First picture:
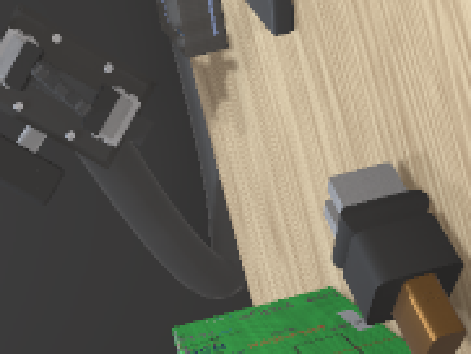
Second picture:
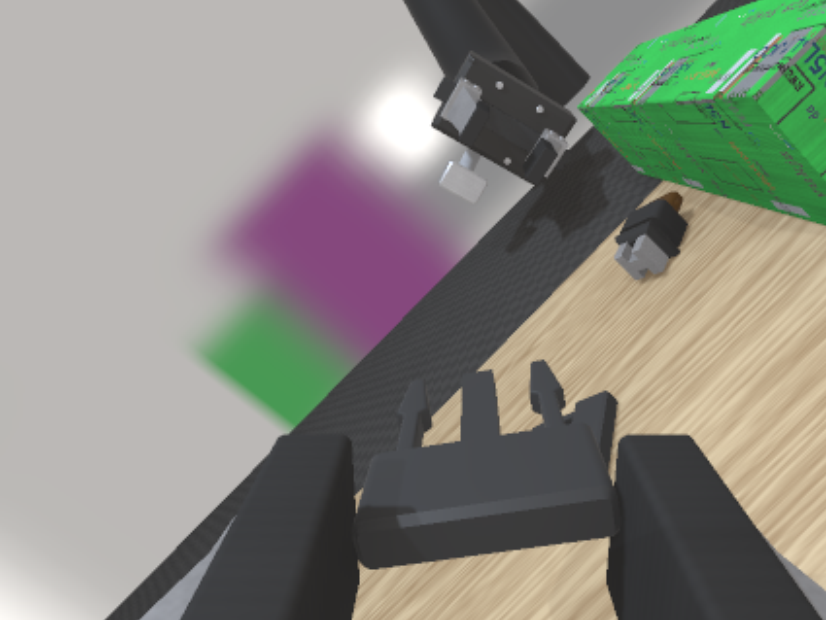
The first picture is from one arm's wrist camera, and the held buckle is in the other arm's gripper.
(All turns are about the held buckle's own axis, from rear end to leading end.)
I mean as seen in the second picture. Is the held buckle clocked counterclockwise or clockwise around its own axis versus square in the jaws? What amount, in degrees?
10.8° counterclockwise
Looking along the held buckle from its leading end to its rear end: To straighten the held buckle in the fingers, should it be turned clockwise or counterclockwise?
Counterclockwise
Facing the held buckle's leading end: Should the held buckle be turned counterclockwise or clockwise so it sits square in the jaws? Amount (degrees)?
10.8° counterclockwise
